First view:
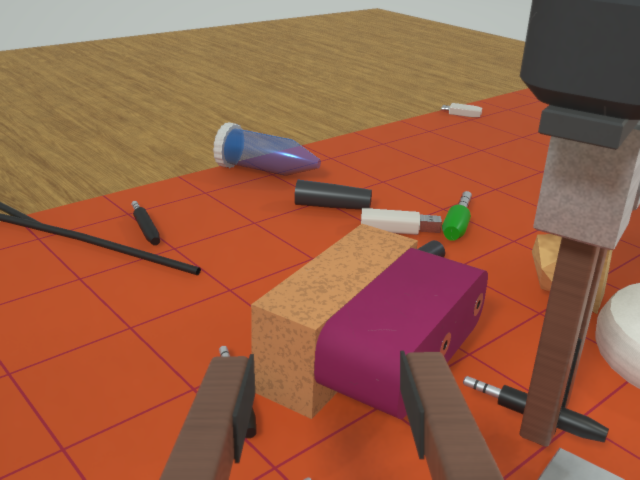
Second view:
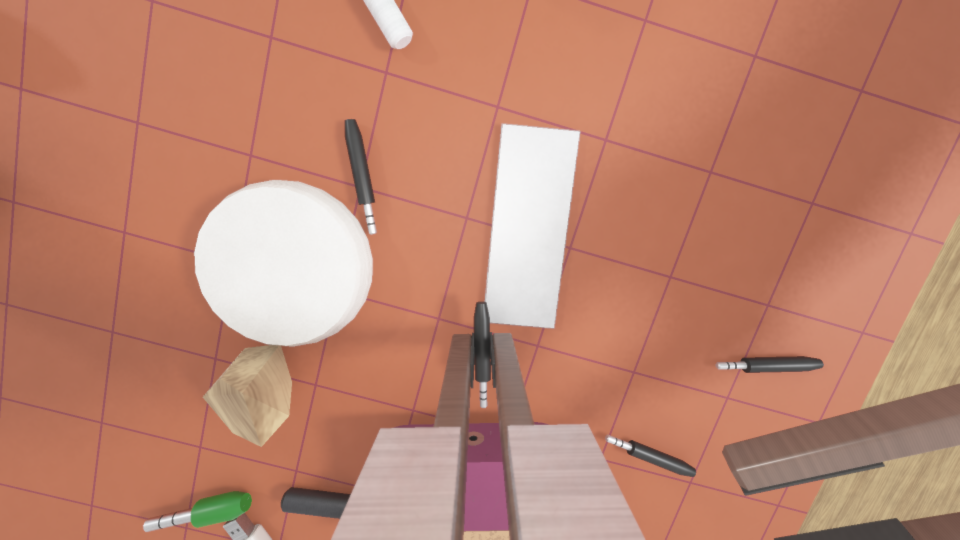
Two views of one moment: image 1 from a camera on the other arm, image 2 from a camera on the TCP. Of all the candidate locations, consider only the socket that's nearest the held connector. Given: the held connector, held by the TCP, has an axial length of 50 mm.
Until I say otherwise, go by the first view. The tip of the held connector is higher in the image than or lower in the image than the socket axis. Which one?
Lower
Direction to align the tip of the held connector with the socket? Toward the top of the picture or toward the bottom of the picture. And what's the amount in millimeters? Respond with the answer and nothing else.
Up, 9 mm
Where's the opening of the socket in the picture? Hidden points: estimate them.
[445, 345]
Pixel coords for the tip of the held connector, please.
[464, 380]
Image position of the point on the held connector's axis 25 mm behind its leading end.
[531, 406]
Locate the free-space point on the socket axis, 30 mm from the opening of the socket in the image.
[524, 374]
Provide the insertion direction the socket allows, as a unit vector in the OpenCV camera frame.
[-0.85, -0.27, 0.46]
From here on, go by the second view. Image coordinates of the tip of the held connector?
[483, 406]
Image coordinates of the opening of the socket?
[473, 438]
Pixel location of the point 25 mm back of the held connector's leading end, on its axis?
[482, 356]
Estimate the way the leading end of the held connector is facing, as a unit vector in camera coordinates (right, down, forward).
[0.02, 0.98, 0.17]
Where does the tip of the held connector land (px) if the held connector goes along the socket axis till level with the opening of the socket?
[484, 427]
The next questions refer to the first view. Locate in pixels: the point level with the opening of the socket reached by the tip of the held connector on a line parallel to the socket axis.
[437, 369]
